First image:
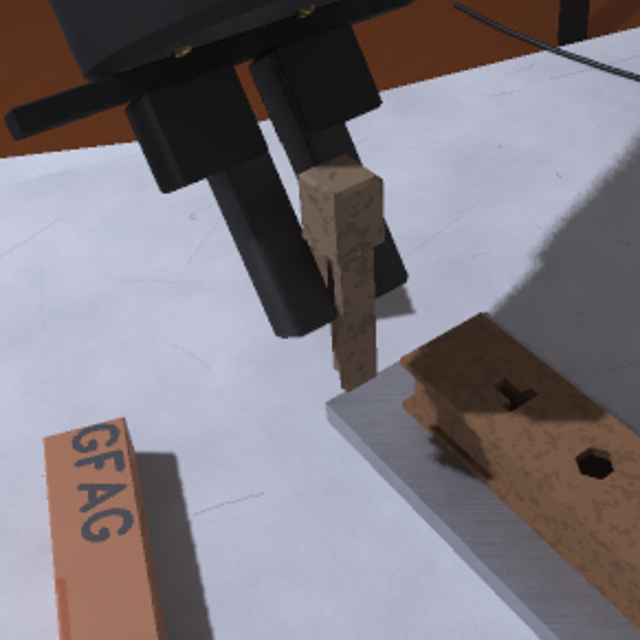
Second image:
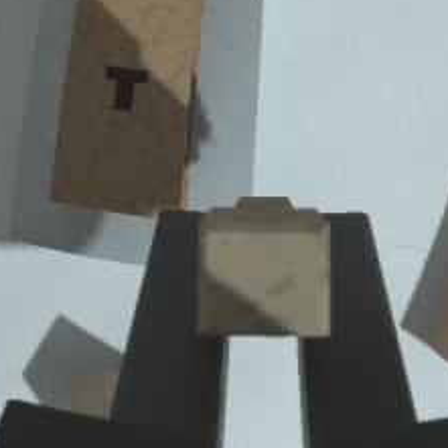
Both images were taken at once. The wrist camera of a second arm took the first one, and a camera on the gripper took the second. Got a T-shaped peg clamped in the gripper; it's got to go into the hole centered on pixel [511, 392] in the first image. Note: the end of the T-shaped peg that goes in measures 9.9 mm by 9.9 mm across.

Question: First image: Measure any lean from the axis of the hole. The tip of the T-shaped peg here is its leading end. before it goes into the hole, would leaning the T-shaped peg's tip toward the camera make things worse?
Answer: yes

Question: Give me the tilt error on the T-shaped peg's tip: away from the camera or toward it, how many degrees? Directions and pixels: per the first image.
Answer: Toward the camera, 2°

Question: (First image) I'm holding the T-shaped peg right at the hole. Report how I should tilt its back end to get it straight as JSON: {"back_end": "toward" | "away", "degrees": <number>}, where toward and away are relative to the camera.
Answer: {"back_end": "toward", "degrees": 2}

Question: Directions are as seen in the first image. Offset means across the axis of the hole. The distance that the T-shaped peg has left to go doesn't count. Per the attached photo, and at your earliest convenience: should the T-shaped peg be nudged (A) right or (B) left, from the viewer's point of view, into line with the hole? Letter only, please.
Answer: A

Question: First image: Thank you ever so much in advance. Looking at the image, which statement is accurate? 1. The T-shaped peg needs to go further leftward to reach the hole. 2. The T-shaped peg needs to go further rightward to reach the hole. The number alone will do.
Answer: 2

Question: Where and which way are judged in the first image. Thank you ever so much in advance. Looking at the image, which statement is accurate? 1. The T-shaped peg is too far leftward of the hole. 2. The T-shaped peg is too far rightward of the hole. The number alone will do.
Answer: 1

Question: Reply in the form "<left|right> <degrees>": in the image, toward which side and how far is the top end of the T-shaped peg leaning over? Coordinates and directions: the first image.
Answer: right 2

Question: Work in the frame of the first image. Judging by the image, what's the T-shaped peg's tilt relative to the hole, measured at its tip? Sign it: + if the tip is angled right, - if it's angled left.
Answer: -2°

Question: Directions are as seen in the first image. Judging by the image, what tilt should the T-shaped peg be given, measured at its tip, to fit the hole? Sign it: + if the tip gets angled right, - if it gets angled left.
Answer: 2°

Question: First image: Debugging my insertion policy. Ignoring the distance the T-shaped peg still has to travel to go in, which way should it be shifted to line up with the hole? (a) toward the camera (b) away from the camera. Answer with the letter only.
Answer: a
